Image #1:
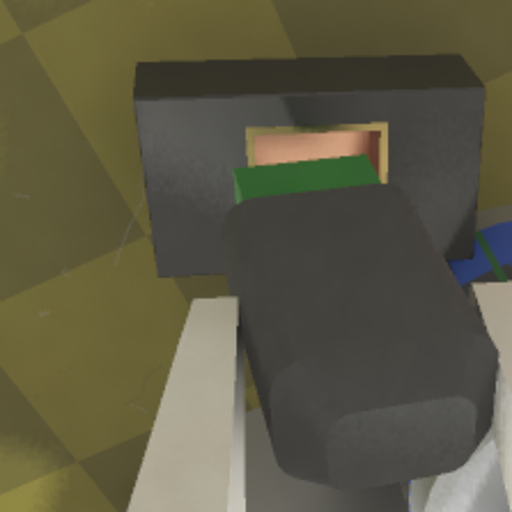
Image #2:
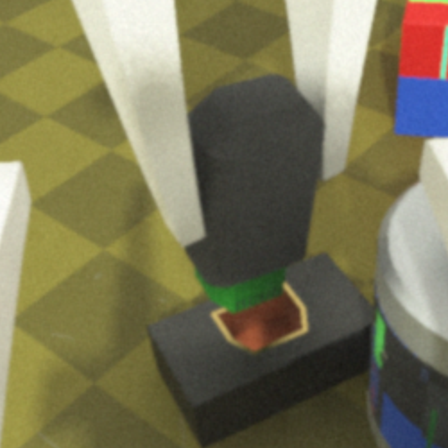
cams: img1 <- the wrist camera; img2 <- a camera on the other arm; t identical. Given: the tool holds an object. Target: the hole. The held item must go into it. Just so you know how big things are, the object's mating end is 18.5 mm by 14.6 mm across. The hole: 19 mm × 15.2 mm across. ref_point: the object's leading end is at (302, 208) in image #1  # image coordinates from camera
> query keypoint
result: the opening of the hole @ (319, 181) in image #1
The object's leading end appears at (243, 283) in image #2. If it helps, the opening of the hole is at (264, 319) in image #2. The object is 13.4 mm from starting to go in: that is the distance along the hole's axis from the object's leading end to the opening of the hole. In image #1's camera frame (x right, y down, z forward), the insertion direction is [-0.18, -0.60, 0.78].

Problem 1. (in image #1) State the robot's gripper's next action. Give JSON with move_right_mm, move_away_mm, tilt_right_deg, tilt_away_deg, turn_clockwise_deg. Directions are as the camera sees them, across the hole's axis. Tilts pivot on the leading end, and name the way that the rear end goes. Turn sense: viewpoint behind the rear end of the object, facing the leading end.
{"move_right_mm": 3.4, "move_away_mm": 2.4, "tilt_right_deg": -5, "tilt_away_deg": -6, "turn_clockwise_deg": 1}
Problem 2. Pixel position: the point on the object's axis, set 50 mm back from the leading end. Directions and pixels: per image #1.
(397, 432)
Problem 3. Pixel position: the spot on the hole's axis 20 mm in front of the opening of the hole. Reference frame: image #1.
(335, 237)
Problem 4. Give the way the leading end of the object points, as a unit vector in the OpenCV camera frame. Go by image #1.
[-0.28, -0.66, 0.70]
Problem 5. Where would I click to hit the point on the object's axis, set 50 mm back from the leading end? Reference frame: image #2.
(256, 104)
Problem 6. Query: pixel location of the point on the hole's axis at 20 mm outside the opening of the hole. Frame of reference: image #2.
(259, 261)
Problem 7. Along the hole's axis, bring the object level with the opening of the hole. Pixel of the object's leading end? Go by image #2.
(247, 321)
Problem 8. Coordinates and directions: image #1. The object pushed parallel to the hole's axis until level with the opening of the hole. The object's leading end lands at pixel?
(293, 172)
